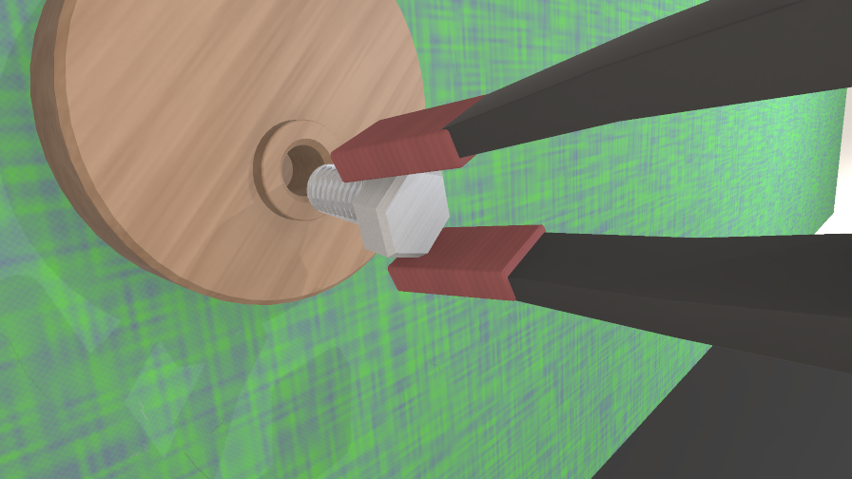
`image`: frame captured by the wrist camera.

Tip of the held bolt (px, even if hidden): [326, 187]
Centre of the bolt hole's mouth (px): [307, 170]
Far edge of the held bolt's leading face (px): [344, 188]
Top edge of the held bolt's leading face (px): [328, 165]
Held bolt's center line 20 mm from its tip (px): [366, 199]
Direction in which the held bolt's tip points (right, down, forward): [-0.71, -0.23, 0.66]
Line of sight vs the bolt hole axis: 34 degrees
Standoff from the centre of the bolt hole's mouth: 7.1 mm
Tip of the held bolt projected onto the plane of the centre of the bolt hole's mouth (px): [313, 186]
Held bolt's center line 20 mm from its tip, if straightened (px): [367, 190]
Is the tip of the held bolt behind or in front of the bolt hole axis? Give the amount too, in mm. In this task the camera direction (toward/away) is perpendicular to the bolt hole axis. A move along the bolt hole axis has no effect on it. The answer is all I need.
Behind, 2.4 mm
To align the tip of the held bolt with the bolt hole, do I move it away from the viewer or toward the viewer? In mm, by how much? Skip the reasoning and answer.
Toward, 2.4 mm
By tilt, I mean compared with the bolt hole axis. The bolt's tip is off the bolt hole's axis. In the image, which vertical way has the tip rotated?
Up
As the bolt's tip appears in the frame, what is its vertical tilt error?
Tip tilted up
